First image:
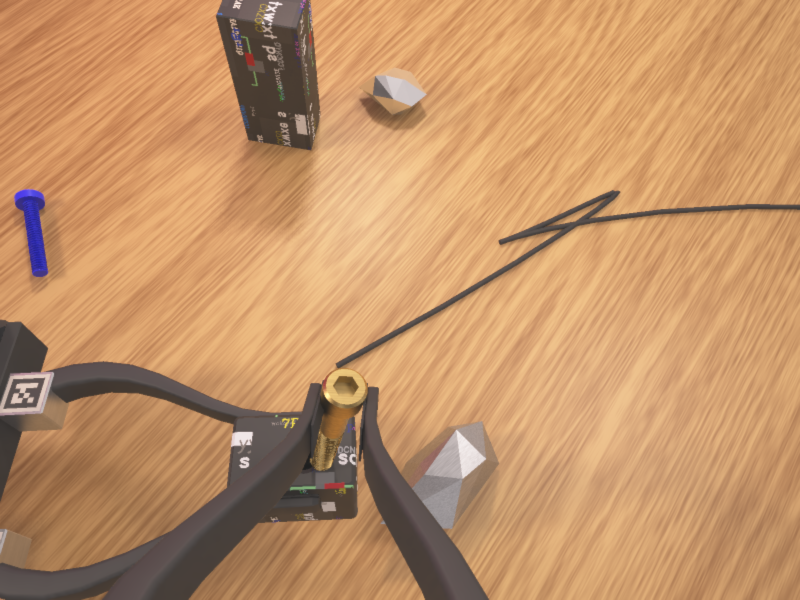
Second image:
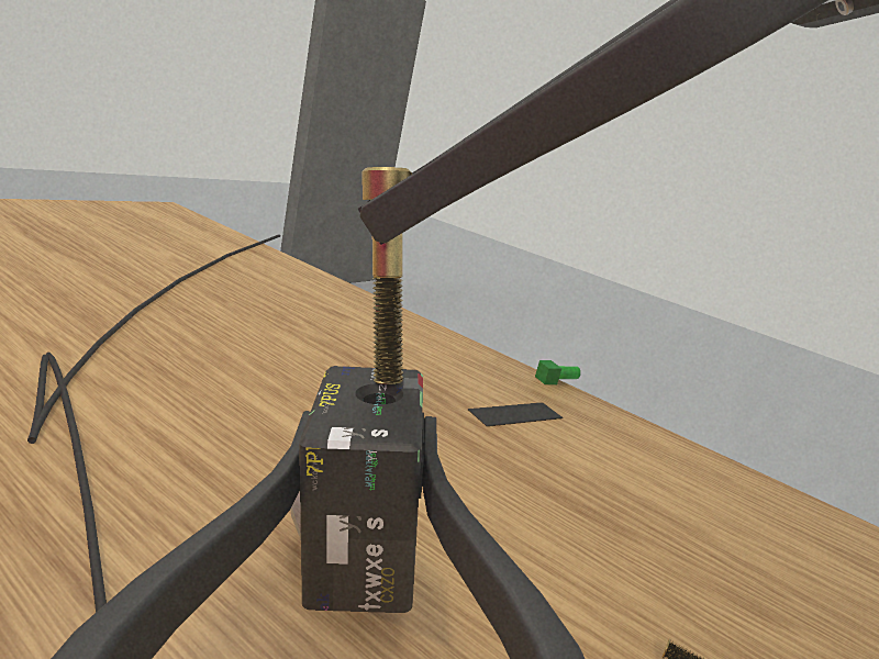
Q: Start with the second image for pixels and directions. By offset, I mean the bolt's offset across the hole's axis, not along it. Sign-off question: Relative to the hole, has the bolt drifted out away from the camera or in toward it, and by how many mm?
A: Out away from the camera, 5.9 mm
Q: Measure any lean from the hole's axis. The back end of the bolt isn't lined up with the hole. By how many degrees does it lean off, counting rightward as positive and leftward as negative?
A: -2°
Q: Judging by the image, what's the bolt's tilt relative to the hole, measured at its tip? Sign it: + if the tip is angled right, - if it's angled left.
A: 2°
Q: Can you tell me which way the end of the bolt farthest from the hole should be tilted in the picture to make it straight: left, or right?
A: Right
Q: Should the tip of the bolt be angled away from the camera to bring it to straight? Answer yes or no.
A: yes
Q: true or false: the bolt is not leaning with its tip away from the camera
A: true
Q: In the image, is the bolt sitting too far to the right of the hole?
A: Yes
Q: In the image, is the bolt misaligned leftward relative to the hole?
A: No
